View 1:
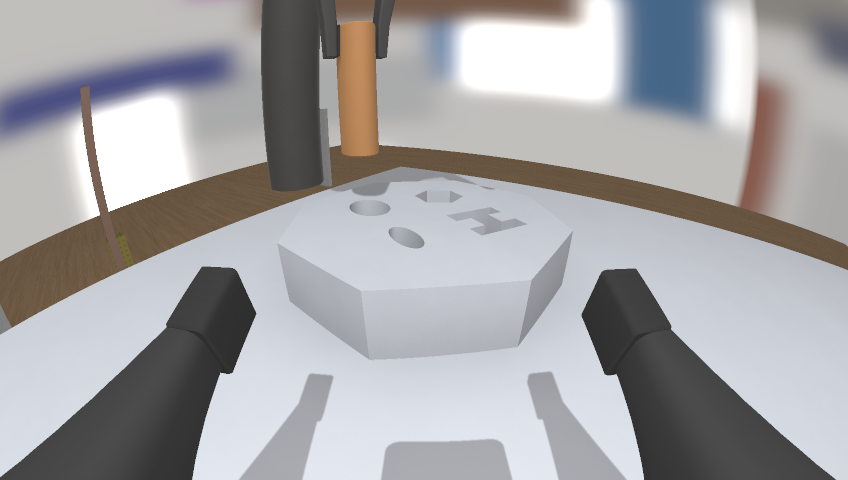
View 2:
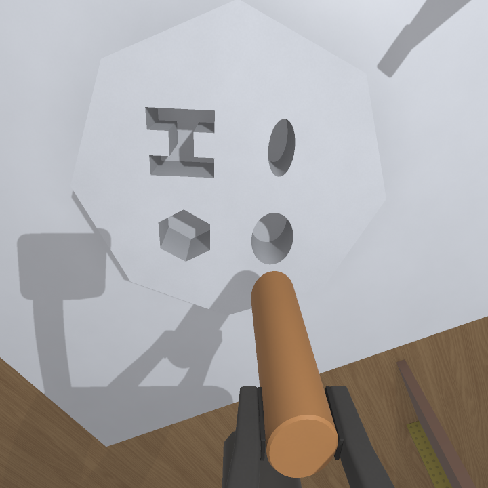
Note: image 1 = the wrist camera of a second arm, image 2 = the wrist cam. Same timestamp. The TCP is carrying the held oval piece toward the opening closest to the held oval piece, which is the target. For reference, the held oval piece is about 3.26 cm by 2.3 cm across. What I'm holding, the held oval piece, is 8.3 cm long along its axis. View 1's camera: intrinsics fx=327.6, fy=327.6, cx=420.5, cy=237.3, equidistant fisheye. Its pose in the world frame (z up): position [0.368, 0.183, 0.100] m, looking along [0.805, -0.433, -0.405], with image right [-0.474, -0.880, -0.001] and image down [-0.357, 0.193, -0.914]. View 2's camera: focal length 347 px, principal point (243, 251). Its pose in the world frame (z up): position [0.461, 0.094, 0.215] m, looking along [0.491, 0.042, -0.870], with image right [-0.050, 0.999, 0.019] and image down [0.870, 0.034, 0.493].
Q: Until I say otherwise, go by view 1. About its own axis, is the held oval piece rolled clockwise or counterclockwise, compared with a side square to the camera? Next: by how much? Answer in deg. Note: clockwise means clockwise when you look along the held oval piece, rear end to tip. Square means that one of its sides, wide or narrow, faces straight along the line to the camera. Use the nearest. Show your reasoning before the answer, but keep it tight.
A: Across its tip, its midline runs from (344, 155) to (374, 151)
Square to the camera, that would run from (344, 154) to (376, 152)
So it's rolled about 20° counterclockwise
So: Counterclockwise, 20°
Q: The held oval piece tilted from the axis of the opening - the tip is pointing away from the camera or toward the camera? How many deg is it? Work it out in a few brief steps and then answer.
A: If it were straight, the held oval piece would be seen about 81° from end-on
It's seen about 80° from end-on
Its rear end leans 81 - 80 = 1° toward the camera, so its tip points away from the camera
So: Away, 1°
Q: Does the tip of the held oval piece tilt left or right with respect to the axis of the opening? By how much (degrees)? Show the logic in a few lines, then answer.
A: Tip at (360, 153)
50 mm back along its center line: (356, 76)
If it were straight, that would be at (357, 76)
The difference has a component of 1.2 px left
At about 1.6 px/mm, that's 1.2 / 1.6 = 0.7 mm
Its rear end leans asin(0.7 / 50) = 1° that way, so its tip points right
So: Right, 1°
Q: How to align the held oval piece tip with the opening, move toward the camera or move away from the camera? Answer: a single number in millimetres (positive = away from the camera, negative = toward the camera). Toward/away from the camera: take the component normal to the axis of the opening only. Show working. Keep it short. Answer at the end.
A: View 1: tip at (360, 153), opening at (369, 207)
View 2: tip at (272, 296), opening at (272, 239)
Let g be the gap along the axis, d the offset away from view 1's camera, and s the offset to the right in view 1
s ≈ -4.2 mm
In view 1 it looks 35.6 mm out along the axis: 0.95 g + 0.31 d = 35.6
In view 2 it looks 29.3 mm out along the axis: 0.47 g + 0.74 d - 0.48 s = 29.3
Solving: g = 32.1 mm, d = 16.5 mm
So: -16.5
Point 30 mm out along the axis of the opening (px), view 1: (367, 160)
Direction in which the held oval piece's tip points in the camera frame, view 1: [0.01, 0.90, 0.43]
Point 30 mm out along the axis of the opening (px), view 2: (277, 267)
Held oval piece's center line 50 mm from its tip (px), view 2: (286, 370)
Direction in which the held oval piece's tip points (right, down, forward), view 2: [-0.04, -0.48, 0.88]
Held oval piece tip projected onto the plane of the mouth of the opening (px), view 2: (267, 264)
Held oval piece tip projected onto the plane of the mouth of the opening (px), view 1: (362, 200)
